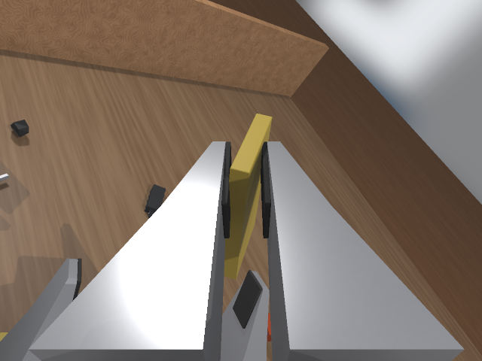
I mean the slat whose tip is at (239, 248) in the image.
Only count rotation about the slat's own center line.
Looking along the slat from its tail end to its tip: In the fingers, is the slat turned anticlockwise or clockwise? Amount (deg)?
Clockwise, 15.7°

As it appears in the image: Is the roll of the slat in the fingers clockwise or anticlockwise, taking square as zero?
Clockwise

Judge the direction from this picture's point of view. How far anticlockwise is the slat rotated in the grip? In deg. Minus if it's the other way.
-15.7

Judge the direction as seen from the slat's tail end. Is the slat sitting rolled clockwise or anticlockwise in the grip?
Clockwise
